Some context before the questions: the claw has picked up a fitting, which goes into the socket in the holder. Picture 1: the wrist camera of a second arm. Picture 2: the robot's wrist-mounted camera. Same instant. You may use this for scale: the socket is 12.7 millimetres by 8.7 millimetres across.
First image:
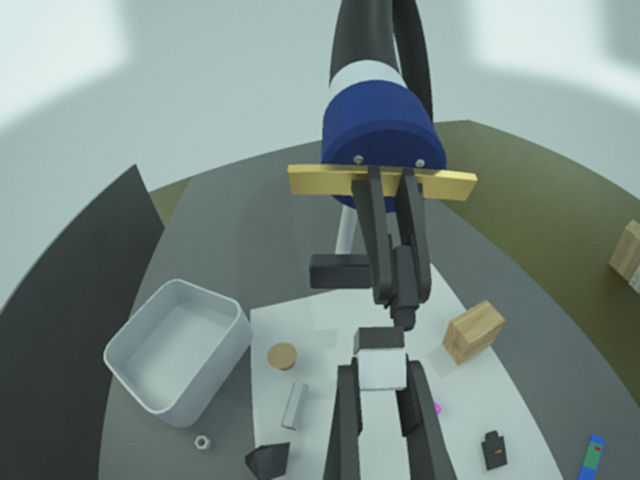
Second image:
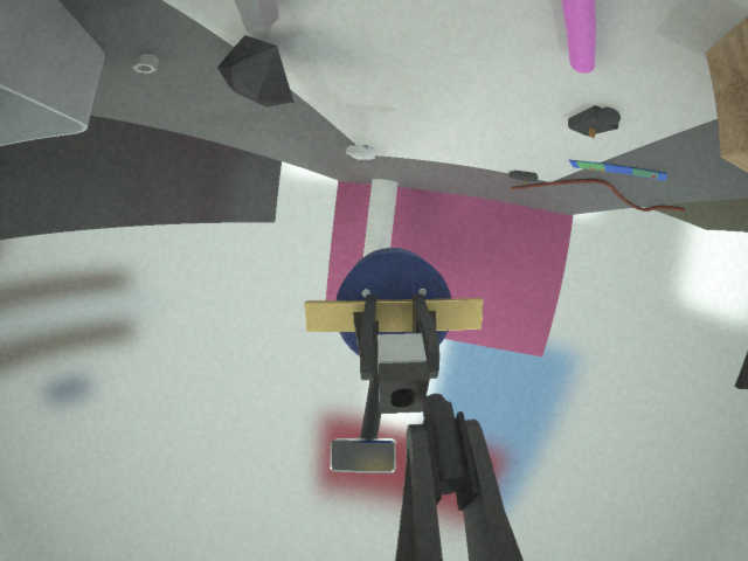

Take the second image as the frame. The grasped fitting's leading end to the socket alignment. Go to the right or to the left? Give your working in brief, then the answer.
Tip at (433, 400), socket at (403, 398)
Gap along the axis ≈ 0.2 mm
Pushed straight in, it lands at (433, 400)
Its miss has a component of 29.7 px to the right
Scale that way ≈ 2.73 px/mm
Offset = 29.7 / 2.73 = 10.9 mm
Answer: Left

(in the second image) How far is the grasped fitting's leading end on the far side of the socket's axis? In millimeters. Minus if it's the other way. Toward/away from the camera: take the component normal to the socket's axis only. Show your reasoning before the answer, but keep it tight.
The second image: tip at (433, 400), socket at (403, 398)
The first image: tip at (404, 329), socket at (376, 332)
Let g be the gap along the axis, d the offset away from the second image's camera, and s the offset to the right in the second image
s ≈ 10.9 mm
In the second image it looks 2.2 mm out along the axis: 0.83 g + 0.55 d - 0.03 s = 2.2
In the first image it looks 0.3 mm out along the axis: 0.98 g + 0.19 d - 0.07 s = 0.3
Solving: g = 0.3 mm, d = 4.2 mm
Answer: 4.2

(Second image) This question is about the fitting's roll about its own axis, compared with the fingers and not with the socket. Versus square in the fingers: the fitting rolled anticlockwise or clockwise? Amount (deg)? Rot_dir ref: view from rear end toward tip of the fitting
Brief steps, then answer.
Across its tip, its midline runs from (424, 401) to (441, 399)
Square in the fingers, that would run from (424, 401) to (441, 399)
So it's rolled about 0°
Answer: 0 deg

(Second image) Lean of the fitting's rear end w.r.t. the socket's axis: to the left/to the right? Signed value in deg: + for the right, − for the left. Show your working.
Tip at (433, 400)
30 mm back along its center line: (446, 475)
If it were straight, that would be at (444, 475)
The difference has a component of 1.8 px to the right
At about 3.16 px/mm, that's 1.8 / 3.16 = 0.6 mm
Its rear end leans asin(0.6 / 30) = 1° that way, so its tip points to the left
Answer: 1

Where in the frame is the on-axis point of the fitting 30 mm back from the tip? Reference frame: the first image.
(400, 264)

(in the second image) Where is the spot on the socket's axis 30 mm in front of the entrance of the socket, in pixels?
(409, 475)

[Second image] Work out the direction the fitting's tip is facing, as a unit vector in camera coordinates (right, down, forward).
[-0.02, -0.57, 0.82]

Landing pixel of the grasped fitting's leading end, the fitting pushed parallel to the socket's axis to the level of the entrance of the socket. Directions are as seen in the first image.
(404, 330)

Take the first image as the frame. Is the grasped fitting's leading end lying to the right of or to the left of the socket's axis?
Right
